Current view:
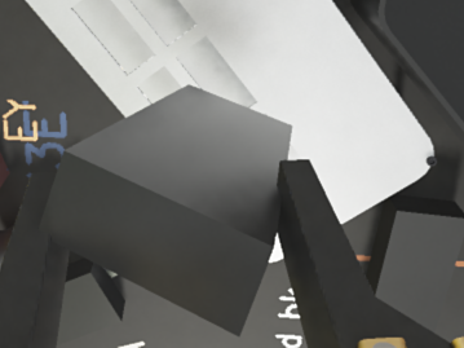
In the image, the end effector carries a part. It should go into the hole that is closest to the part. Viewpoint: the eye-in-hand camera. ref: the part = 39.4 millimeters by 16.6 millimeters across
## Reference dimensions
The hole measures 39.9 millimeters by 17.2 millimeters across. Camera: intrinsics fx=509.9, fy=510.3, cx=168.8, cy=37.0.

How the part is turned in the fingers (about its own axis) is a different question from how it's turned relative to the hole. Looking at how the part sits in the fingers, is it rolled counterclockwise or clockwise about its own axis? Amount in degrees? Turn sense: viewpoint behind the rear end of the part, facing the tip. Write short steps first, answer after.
Across its tip, its midline runs from [181, 105] to [284, 147]
Square in the fingers, that would run from [178, 125] to [287, 126]
So it's rolled about 22° clockwise
So: clockwise, 22°

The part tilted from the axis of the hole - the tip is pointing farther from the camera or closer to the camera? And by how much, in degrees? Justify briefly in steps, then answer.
Tip at [231, 125]
50 mm back along its center line: [204, 163]
If it were straight, that would be at [243, 209]
The difference has a component of 44.5 px closer to the camera
At about 3.34 px/mm, that's 44.5 / 3.34 = 13.3 mm
Its rear end leans asin(13.3 / 50) = 15° that way, so its tip points farther from the camera
So: farther, 15°

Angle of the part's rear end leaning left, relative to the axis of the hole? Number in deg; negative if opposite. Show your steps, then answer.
Tip at [231, 125]
50 mm back along its center line: [204, 163]
If it were straight, that would be at [243, 209]
The difference has a component of 33.7 px left
At about 3.8 px/mm, that's 33.7 / 3.8 = 8.9 mm
Its rear end leans asin(8.9 / 50) = 10° that way, so its tip points right
So: +10

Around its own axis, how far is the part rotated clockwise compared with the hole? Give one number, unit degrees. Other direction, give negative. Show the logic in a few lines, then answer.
Across its tip, its midline runs from [181, 105] to [284, 147]
Matched to the hole, that would run from [200, 80] to [263, 172]
So it's rolled about 35° counterclockwise
So: -35

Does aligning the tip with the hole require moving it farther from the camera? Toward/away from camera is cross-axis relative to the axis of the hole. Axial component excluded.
yes

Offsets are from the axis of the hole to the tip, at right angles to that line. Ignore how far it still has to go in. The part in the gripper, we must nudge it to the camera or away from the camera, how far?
Away from the camera, 2.0 mm.

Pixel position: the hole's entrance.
[217, 80]

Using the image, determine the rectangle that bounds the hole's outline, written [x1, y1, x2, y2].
[175, 35, 257, 122]

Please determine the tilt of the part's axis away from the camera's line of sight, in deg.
14°

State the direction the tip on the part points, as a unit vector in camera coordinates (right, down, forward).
[0.26, -0.03, 0.96]

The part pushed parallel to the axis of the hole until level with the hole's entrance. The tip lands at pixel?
[224, 75]

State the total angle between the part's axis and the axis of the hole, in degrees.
19°
